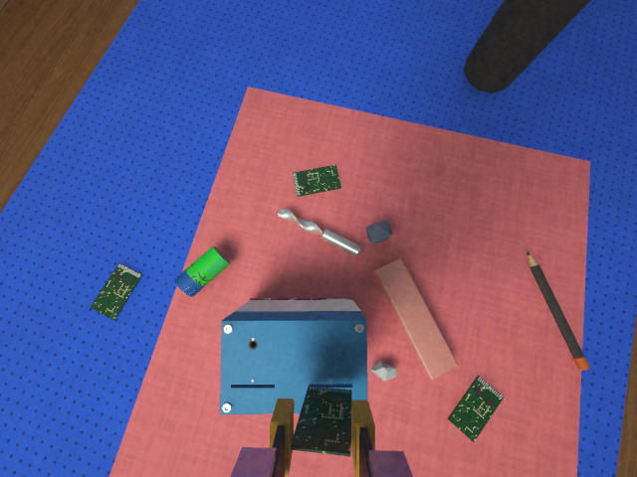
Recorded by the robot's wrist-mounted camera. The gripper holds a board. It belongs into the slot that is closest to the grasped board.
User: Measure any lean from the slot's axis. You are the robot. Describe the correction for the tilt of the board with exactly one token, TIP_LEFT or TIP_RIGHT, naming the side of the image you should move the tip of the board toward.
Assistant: TIP_LEFT
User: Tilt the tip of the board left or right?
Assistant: Left
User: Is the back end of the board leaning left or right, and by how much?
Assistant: Left, 8°
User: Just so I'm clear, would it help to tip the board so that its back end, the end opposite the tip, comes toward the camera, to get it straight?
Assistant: Yes
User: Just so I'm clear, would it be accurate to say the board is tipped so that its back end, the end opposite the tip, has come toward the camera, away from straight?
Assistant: No
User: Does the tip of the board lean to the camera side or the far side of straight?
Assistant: It leans to the camera side, by 5°.
